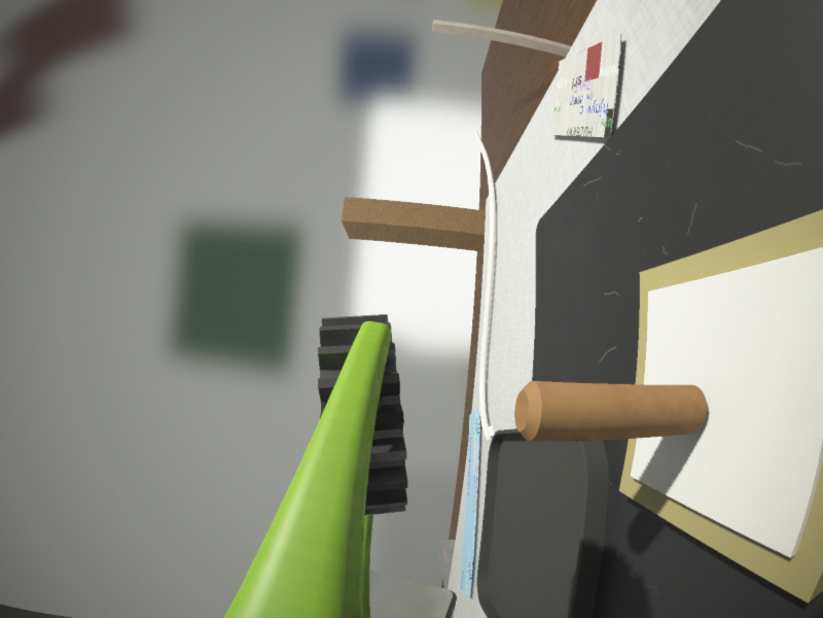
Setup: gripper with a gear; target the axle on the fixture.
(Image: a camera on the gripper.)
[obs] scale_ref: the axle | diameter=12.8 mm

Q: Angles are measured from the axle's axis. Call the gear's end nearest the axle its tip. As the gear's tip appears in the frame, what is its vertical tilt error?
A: Tip tilted up

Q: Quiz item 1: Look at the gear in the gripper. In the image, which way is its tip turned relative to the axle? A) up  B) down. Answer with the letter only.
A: A

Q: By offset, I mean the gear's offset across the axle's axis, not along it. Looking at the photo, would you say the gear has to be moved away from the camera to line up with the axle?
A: Yes

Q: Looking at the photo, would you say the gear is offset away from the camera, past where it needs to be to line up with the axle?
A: No

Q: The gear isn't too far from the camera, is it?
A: No, it isn't.

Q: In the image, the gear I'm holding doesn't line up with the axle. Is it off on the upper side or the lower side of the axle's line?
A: lower

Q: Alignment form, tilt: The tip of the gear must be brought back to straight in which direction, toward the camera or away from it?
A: The tip must be brought back 5° toward the camera.
